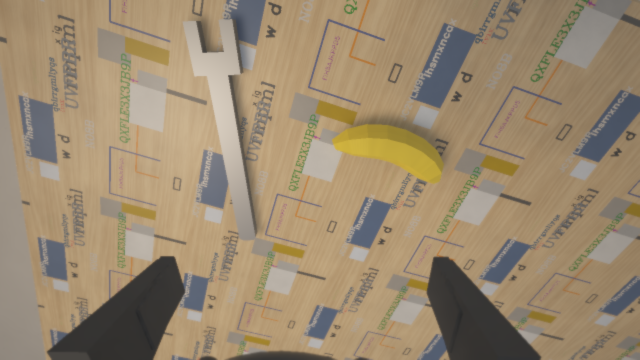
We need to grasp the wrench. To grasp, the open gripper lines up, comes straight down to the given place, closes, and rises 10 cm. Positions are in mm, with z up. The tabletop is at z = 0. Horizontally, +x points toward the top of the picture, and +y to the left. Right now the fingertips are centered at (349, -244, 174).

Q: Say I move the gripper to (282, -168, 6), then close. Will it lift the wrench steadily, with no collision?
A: Yes.
